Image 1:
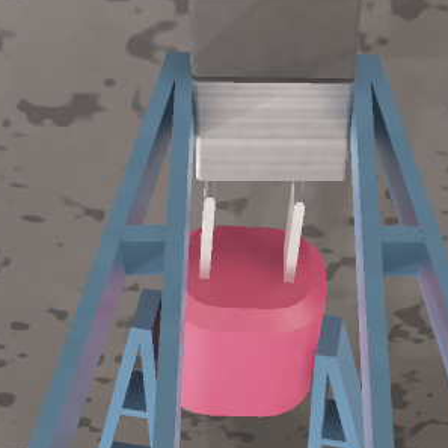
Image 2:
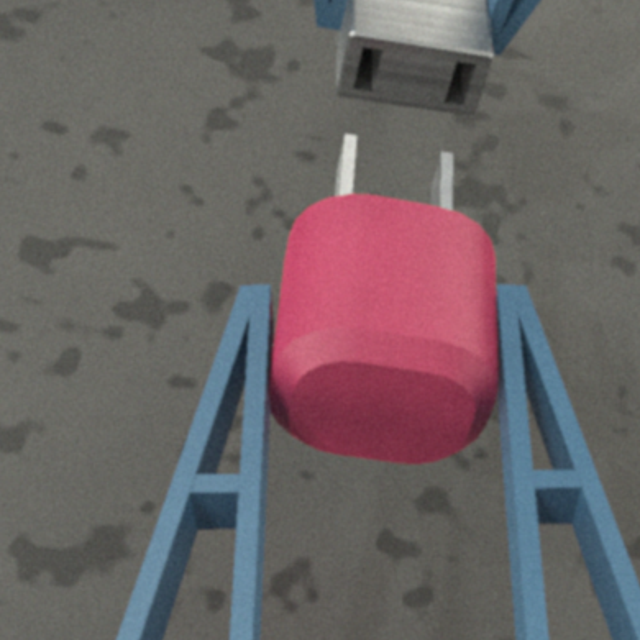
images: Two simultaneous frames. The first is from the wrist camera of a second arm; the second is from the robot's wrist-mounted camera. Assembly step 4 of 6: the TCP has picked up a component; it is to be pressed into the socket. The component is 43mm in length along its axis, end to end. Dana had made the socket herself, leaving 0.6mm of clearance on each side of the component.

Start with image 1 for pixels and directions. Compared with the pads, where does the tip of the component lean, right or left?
Right
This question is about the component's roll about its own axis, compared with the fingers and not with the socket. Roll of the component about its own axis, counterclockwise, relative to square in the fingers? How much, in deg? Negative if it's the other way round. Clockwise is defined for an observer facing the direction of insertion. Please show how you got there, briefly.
Across its tip, its midline runs from (205, 183) to (304, 188)
Square in the fingers, that would run from (206, 177) to (304, 194)
So it's rolled about 10° clockwise
So: -10
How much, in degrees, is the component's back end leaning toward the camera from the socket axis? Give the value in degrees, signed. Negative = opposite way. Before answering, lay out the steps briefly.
Tip at (255, 186)
30 mm back along its center line: (241, 320)
If it were straight, that would be at (253, 308)
The difference has a component of 12.3 px toward the camera
At about 5.19 px/mm, that's 12.3 / 5.19 = 2.4 mm
Its back end leans asin(2.4 / 30) = 5° that way, so its tip points away from the camera
So: +5
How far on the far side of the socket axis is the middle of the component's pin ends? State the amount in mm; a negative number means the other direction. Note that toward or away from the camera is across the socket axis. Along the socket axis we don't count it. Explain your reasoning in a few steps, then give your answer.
Image 1: tip at (255, 186), socket at (271, 150)
Image 2: tip at (394, 160), socket at (414, 76)
Let g be the gap along the axis, d the offset away from image 1's camera, and s the offset to the right in image 1
s ≈ -2.1 mm
In image 1 it looks 5.2 mm out along the axis: 0.68 g - 0.74 d - 0.01 s = 5.2
In image 2 it looks 10.7 mm out along the axis: 0.66 g + 0.73 d + 0.16 s = 10.7
Solving: g = 12.1 mm, d = 4.1 mm
So: +4.1
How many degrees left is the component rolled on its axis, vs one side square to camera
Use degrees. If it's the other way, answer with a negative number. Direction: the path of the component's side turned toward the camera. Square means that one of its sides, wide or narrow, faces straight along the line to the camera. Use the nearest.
-4
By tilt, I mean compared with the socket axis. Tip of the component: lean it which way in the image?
Left
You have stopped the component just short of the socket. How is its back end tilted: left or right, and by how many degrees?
Left, 4°
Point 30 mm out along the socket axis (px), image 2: (420, 244)
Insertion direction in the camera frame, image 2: [-0.05, -0.81, 0.59]
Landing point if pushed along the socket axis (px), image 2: (393, 96)
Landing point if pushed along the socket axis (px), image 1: (255, 127)
